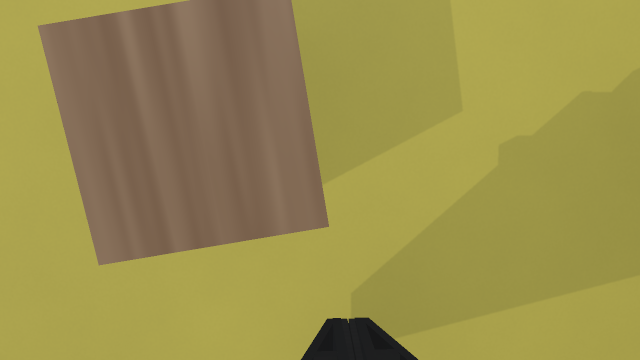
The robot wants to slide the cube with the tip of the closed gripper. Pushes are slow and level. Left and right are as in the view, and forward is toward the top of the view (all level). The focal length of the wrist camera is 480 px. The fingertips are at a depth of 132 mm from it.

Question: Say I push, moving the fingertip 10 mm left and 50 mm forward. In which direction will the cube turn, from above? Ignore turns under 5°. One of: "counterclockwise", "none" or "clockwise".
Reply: counterclockwise
